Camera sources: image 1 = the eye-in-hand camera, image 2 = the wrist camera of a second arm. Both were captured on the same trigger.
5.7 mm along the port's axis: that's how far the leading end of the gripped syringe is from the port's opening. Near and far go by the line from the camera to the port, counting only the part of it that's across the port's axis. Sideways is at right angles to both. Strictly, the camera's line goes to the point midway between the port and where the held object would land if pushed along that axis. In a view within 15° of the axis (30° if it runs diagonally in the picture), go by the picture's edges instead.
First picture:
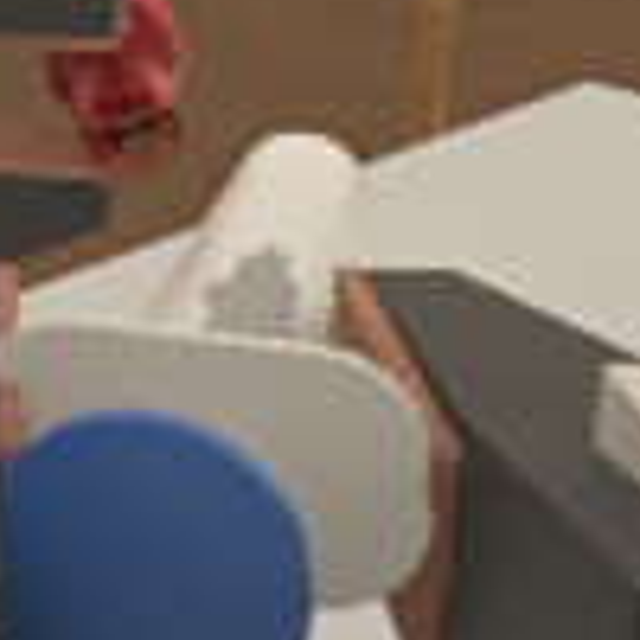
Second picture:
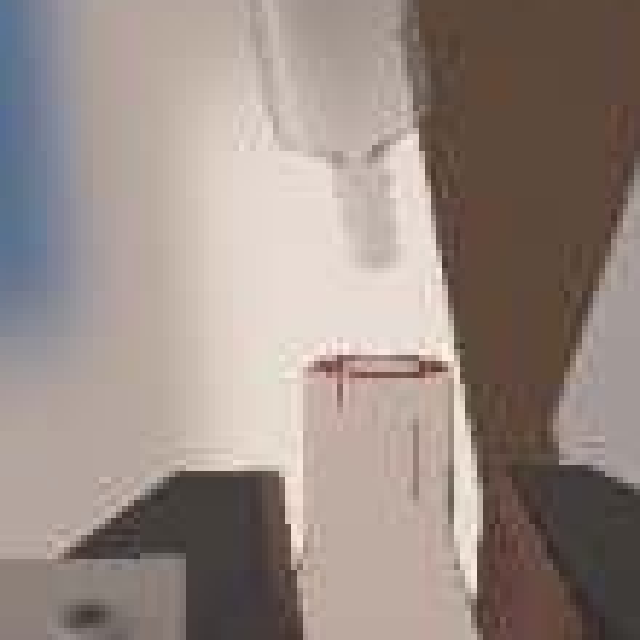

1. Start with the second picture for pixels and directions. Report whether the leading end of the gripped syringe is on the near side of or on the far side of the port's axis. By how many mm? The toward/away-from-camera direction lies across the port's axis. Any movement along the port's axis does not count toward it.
Far side, 19.5 mm

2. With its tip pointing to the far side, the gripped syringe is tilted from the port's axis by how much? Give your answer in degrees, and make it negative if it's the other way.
18

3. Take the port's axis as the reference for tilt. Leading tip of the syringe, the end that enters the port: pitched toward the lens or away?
Away
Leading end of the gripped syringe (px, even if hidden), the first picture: [309, 172]
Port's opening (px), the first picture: [131, 134]
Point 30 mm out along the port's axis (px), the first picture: [160, 251]
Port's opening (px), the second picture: [380, 365]
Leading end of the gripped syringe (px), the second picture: [376, 262]
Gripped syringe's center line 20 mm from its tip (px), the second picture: [337, 43]
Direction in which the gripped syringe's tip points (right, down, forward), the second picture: [0.20, 0.89, 0.41]
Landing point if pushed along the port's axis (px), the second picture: [376, 325]
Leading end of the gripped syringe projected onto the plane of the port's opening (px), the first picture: [299, 153]

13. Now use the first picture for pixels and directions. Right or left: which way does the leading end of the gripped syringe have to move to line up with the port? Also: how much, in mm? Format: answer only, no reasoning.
Left, 17.1 mm
